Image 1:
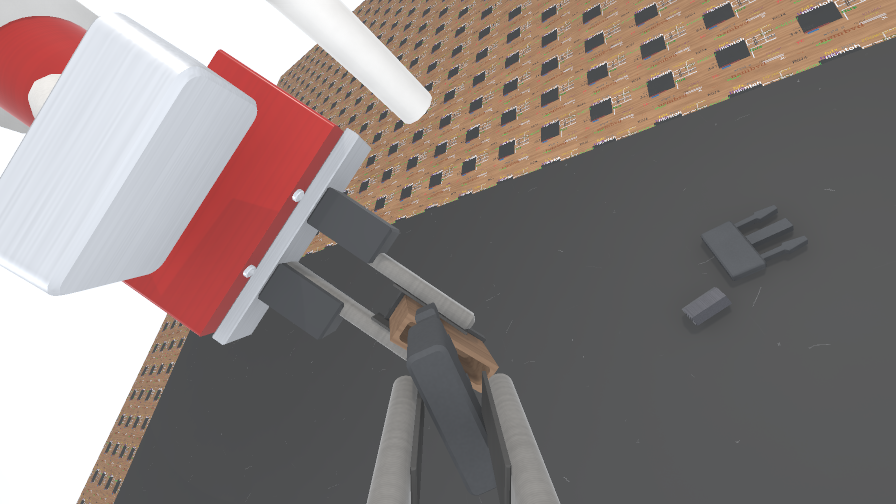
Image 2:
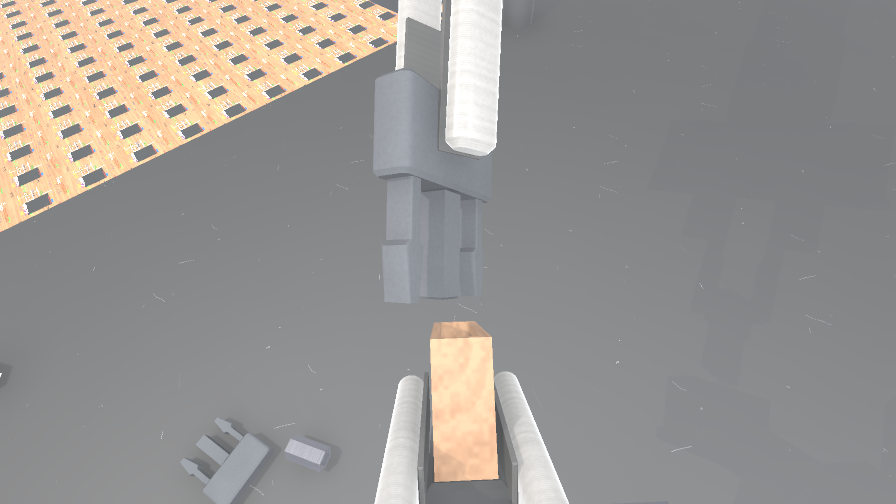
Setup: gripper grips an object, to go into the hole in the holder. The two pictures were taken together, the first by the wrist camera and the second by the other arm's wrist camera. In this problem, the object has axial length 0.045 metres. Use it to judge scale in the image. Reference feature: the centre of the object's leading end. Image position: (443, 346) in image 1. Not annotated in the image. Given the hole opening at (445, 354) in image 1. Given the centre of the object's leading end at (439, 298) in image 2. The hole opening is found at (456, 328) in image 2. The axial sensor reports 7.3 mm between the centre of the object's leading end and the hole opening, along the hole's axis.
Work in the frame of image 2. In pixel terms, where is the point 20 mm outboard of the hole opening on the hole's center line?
(453, 244)

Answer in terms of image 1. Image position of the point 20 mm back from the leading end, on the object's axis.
(448, 374)

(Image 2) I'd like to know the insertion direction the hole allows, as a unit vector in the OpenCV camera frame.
[0.04, 0.99, -0.10]

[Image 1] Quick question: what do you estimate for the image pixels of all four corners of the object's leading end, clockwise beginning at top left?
(415, 310), (434, 301), (470, 380), (452, 388)

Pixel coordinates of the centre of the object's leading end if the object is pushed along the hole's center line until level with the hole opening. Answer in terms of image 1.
(440, 338)

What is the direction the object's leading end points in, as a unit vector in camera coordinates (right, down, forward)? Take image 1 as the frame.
[-0.08, -0.16, 0.98]

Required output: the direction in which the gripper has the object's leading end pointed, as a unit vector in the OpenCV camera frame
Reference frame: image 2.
[-0.01, 1.00, -0.05]

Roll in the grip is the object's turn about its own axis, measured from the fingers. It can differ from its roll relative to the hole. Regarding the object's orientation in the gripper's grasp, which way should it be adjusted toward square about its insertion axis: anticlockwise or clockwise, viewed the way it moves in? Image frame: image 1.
Clockwise

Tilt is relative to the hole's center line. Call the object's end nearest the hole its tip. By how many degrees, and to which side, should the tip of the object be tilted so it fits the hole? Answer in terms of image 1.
4° to the left

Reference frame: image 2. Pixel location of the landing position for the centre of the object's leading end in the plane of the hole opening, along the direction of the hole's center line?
(440, 330)

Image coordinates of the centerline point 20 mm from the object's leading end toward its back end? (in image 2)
(440, 210)

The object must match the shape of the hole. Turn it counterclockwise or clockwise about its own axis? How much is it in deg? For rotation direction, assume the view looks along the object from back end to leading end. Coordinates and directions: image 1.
Counterclockwise, 32 degrees

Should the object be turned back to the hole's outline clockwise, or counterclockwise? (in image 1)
counterclockwise

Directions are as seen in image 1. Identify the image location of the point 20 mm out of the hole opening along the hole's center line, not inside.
(455, 380)

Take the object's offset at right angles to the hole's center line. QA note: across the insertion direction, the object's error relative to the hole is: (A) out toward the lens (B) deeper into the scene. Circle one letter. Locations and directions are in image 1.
A

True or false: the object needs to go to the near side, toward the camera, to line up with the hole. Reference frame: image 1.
False

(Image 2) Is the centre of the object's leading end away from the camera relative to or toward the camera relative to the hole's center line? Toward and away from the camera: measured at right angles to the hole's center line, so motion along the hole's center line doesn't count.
Toward

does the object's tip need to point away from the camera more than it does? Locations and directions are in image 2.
no
